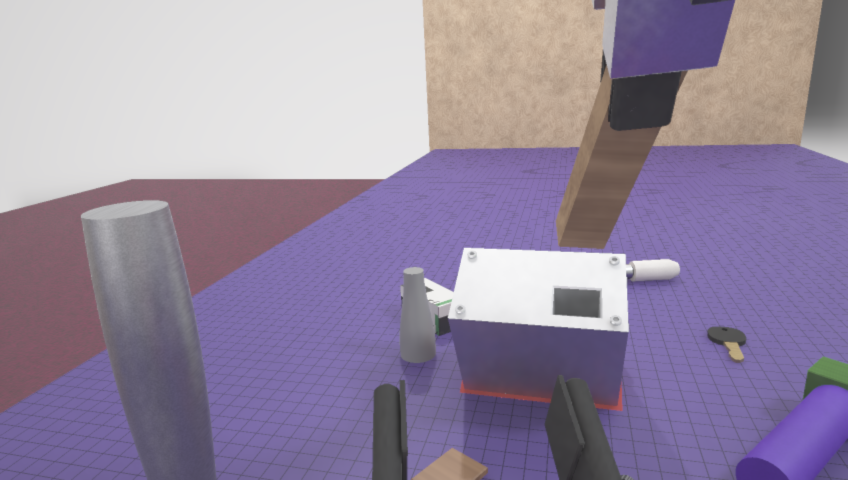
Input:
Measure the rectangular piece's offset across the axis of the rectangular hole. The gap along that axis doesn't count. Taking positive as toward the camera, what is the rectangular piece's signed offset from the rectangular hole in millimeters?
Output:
-7 mm

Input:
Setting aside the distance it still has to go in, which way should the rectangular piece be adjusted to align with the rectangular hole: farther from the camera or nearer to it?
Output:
Nearer

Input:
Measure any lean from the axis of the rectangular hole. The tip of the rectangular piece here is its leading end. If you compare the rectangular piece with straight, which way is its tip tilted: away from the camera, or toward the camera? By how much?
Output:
Away from the camera, 6 degrees

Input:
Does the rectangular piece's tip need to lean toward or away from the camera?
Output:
It needs to lean toward the camera.

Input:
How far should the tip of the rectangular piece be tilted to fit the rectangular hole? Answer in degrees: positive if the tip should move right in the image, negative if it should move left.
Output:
+12°

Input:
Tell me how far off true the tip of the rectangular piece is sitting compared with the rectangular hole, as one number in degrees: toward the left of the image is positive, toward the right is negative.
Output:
12°

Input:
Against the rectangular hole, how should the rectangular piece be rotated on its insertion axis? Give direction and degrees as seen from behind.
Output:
Clockwise 9°
